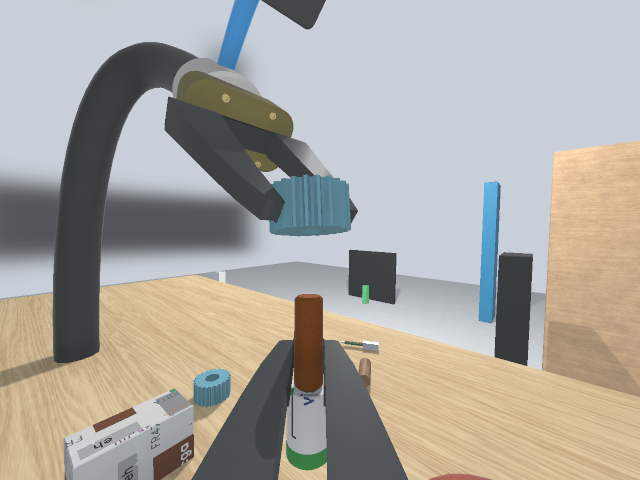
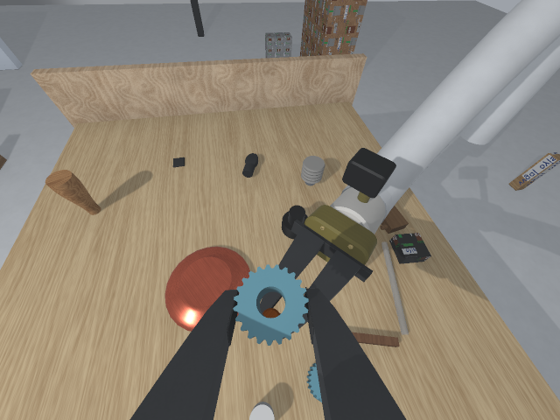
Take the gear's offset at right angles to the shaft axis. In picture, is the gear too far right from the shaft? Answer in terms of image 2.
Yes
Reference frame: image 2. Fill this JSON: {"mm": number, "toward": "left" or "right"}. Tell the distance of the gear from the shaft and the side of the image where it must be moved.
{"mm": 2.1, "toward": "left"}
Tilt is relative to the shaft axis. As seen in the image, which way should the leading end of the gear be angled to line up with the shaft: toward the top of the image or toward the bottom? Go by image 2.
bottom
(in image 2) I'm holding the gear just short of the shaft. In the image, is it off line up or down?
up
